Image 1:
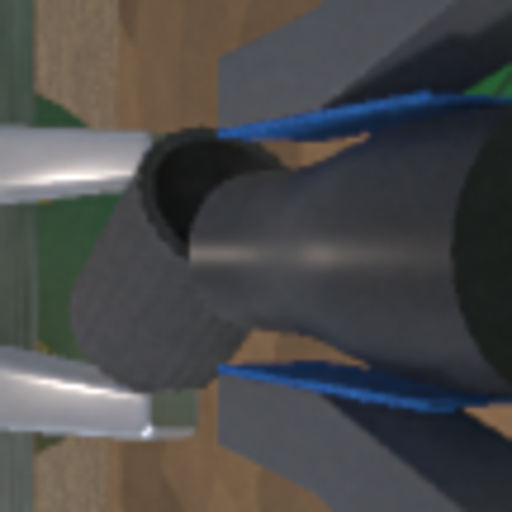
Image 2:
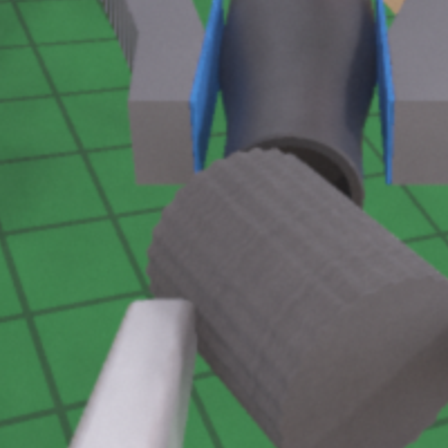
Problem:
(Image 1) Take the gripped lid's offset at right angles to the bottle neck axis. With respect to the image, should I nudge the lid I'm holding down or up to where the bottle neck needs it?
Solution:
down
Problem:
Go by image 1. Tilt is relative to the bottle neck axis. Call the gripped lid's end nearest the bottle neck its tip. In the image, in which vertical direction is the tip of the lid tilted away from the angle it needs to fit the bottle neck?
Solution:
Up
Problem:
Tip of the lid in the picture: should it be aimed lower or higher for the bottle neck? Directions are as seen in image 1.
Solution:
lower
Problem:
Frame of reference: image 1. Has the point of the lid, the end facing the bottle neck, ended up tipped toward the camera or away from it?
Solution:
Away from it
